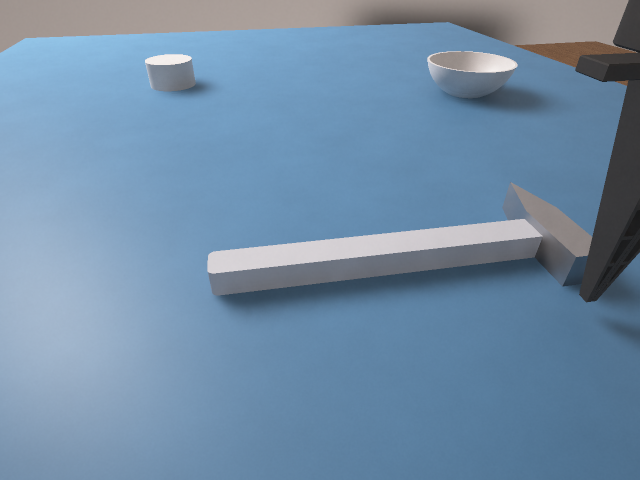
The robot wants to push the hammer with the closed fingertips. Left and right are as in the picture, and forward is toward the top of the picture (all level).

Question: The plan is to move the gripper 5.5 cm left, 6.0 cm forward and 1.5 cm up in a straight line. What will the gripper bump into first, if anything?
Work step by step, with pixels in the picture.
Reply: Path of the gripper's tip: (587, 297) to (465, 217)
Height above the table: 1.1 cm to 2.6 cm
Nothing is in the way.
Answer: Nothing
